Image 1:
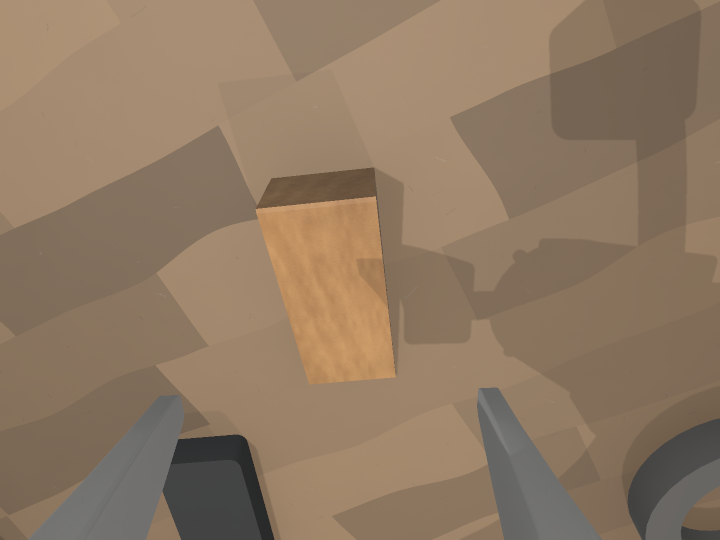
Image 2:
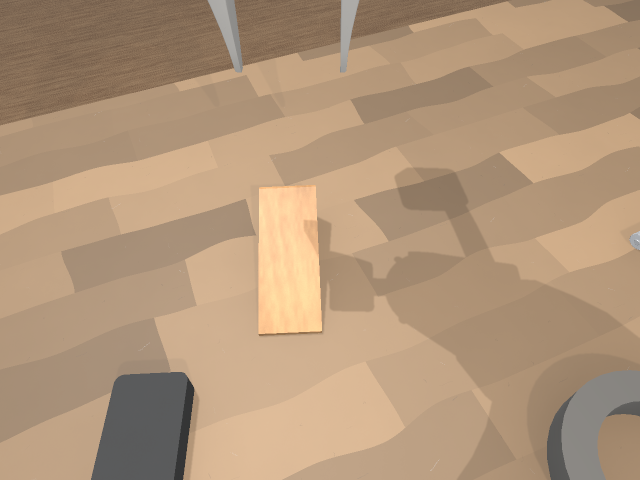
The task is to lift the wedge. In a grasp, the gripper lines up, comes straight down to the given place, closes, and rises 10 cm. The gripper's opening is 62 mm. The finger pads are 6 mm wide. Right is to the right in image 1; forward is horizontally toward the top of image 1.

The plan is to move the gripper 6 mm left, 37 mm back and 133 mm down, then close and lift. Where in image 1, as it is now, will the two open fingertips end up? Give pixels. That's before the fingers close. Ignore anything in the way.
(266, 274) and (402, 270)

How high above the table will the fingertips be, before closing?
15 mm

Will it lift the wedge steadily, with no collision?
Yes.

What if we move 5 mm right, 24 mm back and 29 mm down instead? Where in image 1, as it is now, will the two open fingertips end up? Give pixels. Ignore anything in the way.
(243, 401) and (467, 396)

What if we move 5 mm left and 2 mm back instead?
(158, 412) and (450, 405)

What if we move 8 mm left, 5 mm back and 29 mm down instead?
(188, 347) and (425, 341)
